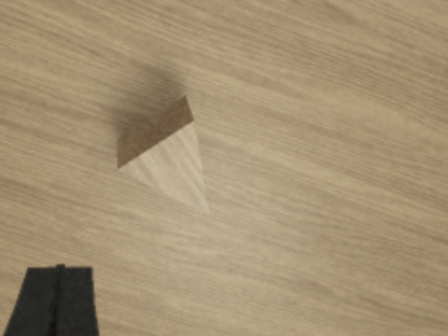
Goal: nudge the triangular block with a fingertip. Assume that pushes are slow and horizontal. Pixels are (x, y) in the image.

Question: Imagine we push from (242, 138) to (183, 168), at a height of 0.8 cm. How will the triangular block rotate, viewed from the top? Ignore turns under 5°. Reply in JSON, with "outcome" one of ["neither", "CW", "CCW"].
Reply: {"outcome": "CW"}
